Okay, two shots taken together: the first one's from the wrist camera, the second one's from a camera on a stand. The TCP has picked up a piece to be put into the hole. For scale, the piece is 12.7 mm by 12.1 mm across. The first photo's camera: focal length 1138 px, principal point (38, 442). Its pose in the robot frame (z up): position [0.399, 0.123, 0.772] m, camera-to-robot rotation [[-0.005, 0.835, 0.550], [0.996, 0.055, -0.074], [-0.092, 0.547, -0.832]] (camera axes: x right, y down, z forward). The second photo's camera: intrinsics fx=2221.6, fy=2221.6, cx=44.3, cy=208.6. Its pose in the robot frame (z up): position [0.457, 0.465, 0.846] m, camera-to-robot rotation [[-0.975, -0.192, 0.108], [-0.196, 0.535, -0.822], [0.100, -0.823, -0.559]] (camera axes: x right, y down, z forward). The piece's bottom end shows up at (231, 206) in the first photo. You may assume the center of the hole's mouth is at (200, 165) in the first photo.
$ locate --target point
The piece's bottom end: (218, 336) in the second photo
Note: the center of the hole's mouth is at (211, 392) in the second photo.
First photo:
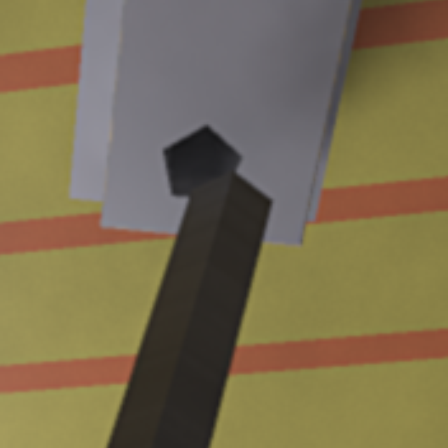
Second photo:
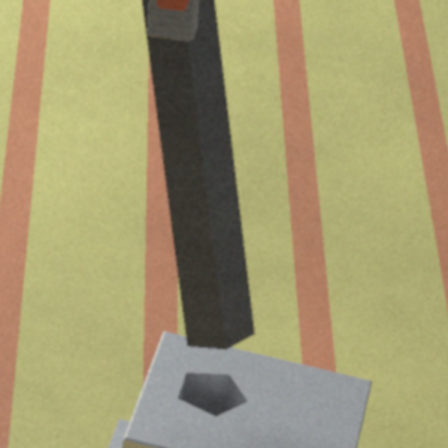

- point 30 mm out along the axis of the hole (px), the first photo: (206, 237)
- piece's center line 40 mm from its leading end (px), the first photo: (177, 389)
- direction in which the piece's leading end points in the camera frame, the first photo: [0.28, -0.74, 0.61]
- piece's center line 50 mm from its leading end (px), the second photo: (186, 76)
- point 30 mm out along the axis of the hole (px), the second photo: (234, 264)
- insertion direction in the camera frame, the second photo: [-0.10, 0.82, 0.56]
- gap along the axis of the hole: 16.5 mm
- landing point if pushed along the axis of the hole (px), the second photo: (206, 405)
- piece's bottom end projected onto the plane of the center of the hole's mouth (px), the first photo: (226, 169)
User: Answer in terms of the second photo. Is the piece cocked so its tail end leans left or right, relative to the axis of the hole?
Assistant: left
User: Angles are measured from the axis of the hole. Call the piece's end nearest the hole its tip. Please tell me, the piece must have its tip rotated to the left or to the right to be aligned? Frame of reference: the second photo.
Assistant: To the left.
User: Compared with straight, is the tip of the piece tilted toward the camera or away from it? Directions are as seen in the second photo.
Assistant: The tip is tilted 12.1° toward the camera.
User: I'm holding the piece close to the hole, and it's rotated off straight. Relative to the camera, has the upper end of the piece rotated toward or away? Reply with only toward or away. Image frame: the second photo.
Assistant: away
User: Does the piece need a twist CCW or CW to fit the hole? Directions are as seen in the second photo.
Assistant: It needs a 4.2° twist CW.
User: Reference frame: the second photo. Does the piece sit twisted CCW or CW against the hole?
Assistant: It sits twisted 4.2° CCW.
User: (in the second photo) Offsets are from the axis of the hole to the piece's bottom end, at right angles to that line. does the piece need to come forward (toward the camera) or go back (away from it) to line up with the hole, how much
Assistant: back, 4.2 mm
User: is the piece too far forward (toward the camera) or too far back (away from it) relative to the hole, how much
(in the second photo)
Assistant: too far forward, 4.2 mm
